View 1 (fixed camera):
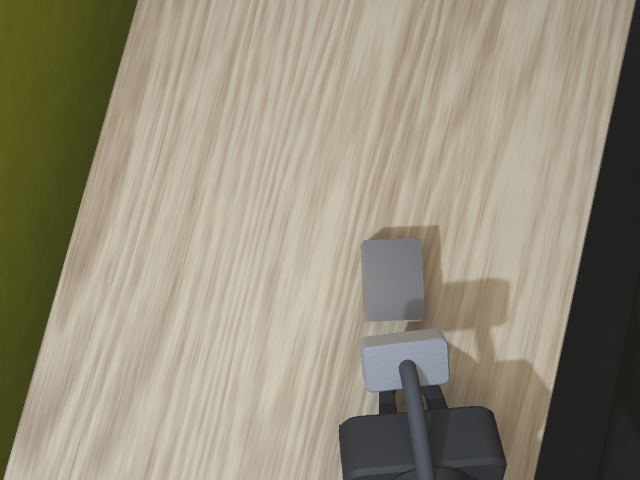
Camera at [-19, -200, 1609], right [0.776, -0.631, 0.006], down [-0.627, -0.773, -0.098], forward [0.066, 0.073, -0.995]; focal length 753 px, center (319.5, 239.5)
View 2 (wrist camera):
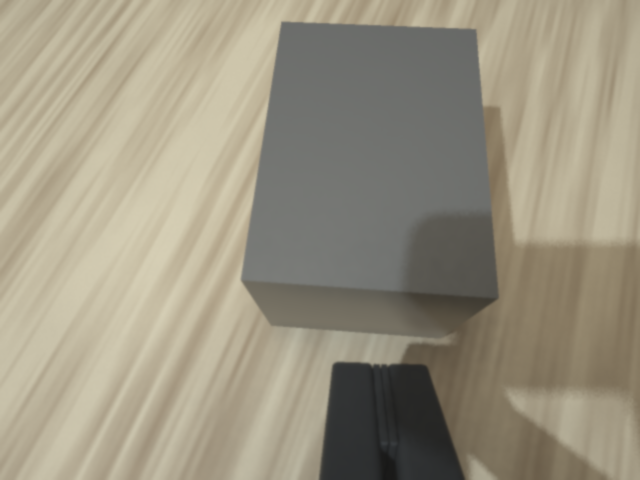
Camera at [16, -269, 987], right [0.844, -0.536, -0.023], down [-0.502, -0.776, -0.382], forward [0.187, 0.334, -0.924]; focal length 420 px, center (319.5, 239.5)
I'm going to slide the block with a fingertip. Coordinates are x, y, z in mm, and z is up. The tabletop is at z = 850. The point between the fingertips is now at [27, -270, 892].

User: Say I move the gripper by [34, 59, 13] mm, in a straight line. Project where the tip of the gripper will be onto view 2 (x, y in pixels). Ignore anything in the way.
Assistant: [355, 92]

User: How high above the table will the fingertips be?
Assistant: 55 mm

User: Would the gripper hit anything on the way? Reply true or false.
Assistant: true
